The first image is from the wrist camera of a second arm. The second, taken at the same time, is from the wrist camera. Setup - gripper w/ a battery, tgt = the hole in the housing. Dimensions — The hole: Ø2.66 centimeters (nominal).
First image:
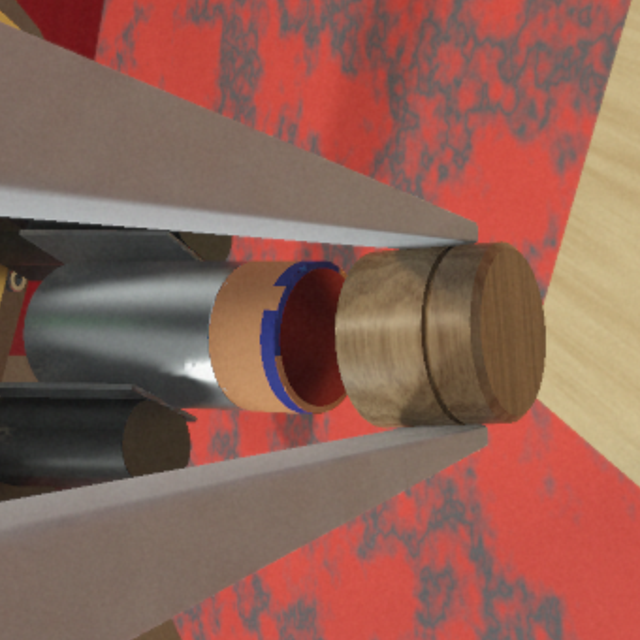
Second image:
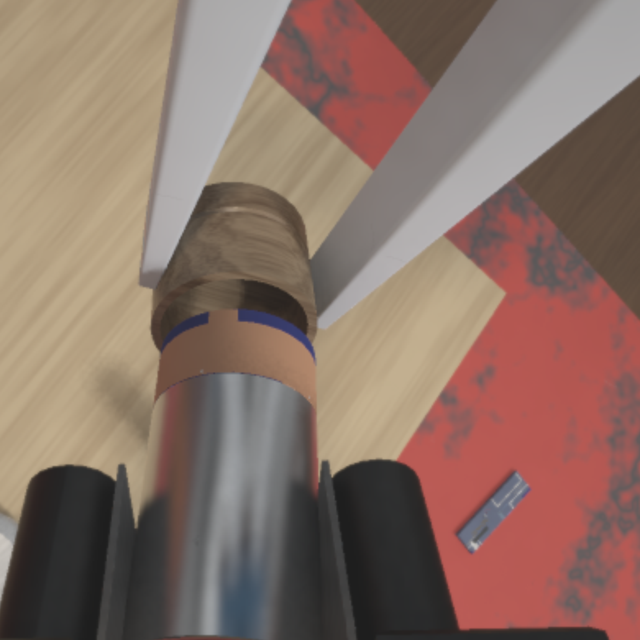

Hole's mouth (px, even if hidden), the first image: (384, 339)
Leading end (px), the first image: (324, 337)
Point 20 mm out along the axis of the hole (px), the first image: (280, 345)
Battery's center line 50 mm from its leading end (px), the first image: (83, 332)
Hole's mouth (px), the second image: (234, 330)
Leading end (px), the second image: (237, 358)
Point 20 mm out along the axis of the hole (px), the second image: (237, 424)
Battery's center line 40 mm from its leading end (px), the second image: (224, 591)
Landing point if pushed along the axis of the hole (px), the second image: (236, 317)
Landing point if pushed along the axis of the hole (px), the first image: (373, 334)

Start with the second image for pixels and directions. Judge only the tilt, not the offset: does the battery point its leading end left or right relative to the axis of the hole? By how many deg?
Right, 4.3 degrees

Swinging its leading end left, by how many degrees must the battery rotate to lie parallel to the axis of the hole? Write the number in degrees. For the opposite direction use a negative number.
4.3

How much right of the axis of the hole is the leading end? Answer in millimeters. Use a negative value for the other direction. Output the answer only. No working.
0.5

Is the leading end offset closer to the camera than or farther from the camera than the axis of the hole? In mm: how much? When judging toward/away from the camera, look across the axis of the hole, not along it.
Closer, 3.7 mm

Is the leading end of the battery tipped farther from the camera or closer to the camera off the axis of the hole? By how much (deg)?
Closer, 0.2 degrees
